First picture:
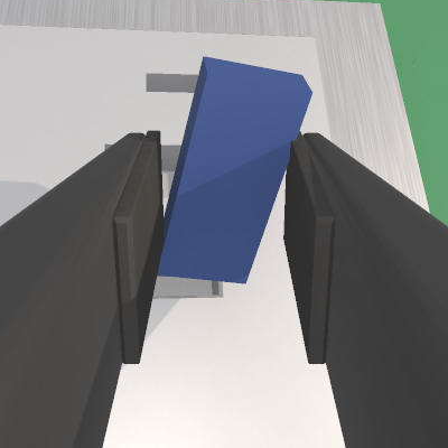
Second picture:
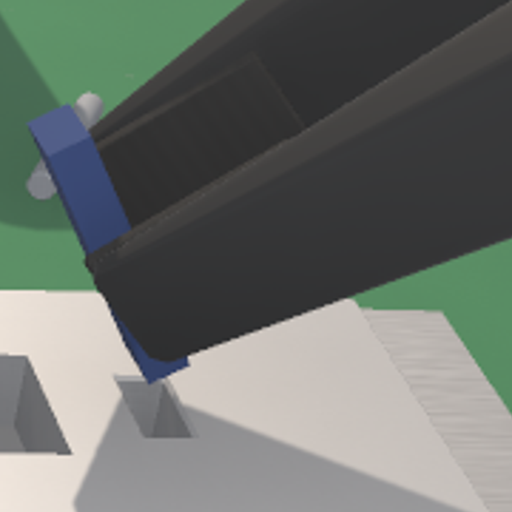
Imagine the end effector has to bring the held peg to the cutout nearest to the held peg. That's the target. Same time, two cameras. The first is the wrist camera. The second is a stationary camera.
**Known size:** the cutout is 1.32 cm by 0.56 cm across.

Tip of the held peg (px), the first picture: (200, 266)
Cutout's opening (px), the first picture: (174, 275)
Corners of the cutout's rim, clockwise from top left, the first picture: (130, 257), (217, 257), (219, 294), (129, 295)
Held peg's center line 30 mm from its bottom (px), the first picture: (257, 75)
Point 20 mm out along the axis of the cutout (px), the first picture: (182, 225)
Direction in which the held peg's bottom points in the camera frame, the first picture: [-0.24, 0.85, 0.47]
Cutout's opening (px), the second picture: (155, 406)
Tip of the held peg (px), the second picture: (157, 355)
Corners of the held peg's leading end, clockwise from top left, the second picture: (125, 345), (165, 326), (190, 365), (148, 385)
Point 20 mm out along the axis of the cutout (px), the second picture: (188, 251)
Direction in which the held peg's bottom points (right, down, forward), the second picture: [0.43, 0.81, 0.40]
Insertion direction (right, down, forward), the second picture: [-0.10, 0.84, 0.54]
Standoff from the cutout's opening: 4.7 mm
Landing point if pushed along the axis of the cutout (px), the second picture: (149, 391)
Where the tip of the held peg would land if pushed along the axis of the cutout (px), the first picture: (197, 277)
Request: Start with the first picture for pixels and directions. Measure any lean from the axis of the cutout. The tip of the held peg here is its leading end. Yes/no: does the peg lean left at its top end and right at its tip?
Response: no
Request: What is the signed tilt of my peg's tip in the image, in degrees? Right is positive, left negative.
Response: -3°
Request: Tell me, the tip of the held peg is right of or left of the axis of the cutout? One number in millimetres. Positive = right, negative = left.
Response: 3.4
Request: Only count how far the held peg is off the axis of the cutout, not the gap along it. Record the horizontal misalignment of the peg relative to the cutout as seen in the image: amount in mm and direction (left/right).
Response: 3.4 mm right
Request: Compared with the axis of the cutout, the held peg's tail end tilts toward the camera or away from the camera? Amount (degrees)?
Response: Away, 32°
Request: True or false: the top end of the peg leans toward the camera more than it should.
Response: False
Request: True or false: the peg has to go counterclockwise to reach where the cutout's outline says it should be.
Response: True.
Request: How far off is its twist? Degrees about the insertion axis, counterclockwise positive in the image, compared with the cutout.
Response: -2
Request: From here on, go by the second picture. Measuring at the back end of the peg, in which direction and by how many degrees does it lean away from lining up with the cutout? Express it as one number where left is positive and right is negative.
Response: +32°
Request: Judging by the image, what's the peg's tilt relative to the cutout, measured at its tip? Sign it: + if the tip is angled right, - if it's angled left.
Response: 32°
